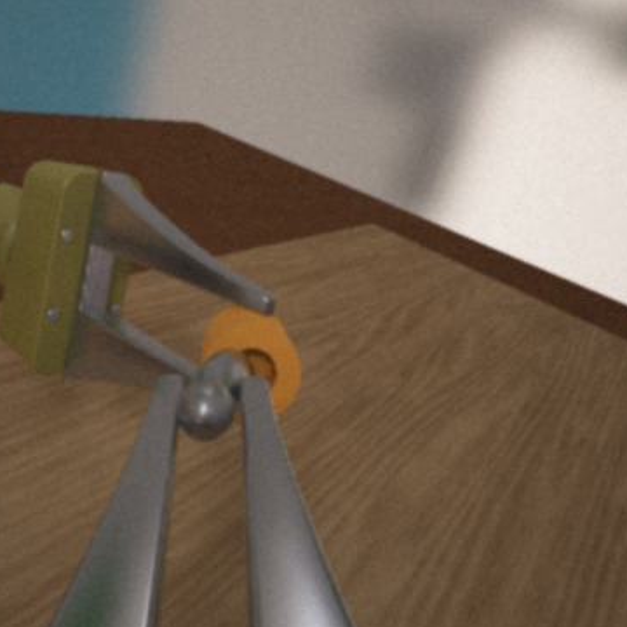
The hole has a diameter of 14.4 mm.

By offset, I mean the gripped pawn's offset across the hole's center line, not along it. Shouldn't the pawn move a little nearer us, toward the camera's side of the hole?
No
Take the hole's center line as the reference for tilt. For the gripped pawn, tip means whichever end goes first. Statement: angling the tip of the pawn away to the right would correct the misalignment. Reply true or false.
false
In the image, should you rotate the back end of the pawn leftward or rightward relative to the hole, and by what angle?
Rightward, 11°
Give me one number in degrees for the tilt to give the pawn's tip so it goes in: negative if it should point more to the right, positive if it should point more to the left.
+11°
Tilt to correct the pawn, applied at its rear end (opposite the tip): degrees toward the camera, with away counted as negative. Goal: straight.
-9°
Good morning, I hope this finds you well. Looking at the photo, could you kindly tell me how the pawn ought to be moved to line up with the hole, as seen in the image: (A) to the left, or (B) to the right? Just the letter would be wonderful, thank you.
B
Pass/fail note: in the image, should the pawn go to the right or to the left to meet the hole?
To the right
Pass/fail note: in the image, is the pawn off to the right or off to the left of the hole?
Off to the left
